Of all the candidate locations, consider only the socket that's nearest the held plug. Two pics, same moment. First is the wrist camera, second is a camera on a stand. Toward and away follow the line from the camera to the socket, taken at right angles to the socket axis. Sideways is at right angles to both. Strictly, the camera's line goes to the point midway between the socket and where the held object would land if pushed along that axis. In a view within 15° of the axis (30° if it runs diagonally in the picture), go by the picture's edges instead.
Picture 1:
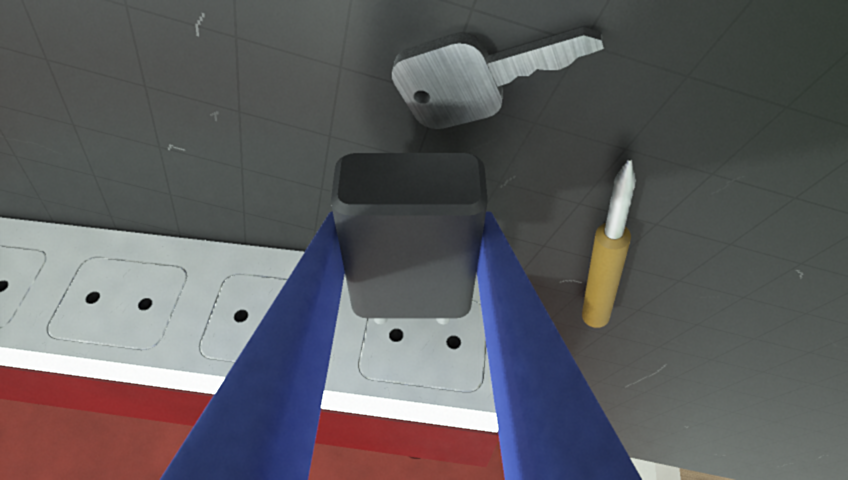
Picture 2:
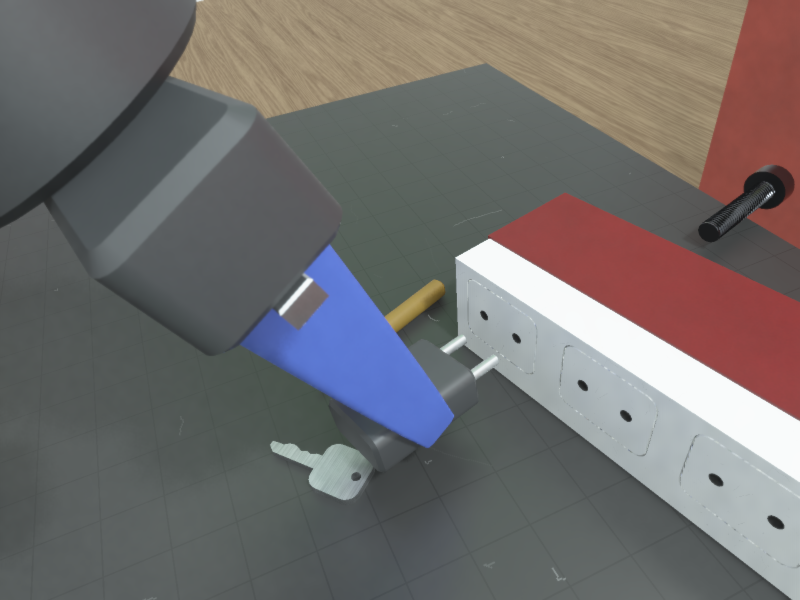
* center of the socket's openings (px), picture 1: (424, 338)
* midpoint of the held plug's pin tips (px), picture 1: (412, 318)
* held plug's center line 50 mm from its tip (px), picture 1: (410, 215)
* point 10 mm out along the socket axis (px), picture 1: (424, 325)
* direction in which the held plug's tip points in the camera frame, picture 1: [0.00, 0.59, 0.81]
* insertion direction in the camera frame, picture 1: [0.01, 0.55, 0.84]
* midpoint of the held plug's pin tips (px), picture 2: (479, 348)
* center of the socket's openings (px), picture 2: (499, 326)
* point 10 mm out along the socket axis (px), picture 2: (482, 338)
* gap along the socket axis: 1.51 cm
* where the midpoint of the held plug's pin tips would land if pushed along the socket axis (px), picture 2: (506, 330)
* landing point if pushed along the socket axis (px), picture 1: (413, 338)
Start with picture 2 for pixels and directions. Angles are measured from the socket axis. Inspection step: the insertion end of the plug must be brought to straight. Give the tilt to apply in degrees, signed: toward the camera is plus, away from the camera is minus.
-3°
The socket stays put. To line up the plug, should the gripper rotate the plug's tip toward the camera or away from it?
Rotate the tip 3° away from the camera.
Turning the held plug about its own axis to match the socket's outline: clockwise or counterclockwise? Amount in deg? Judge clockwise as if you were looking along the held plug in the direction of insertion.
clockwise, 8°
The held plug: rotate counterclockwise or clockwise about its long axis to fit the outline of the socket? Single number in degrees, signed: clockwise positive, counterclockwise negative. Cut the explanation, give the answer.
+8
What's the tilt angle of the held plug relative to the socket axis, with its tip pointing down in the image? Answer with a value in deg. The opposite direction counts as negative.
-2
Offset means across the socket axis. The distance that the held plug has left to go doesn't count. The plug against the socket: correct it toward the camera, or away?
away
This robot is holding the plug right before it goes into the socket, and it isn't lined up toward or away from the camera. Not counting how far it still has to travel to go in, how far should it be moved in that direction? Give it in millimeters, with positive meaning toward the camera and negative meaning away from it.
-2.7 mm
